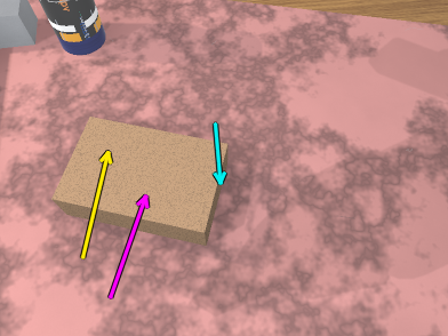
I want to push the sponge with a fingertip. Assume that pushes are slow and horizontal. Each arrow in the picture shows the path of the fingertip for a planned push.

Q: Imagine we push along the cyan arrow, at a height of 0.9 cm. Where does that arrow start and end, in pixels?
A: From (215, 124) to (220, 182)

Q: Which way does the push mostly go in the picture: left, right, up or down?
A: down

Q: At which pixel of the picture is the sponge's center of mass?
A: (146, 179)

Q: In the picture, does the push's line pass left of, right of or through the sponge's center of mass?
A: Right of it

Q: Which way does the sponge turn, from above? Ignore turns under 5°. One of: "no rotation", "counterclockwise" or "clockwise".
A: clockwise
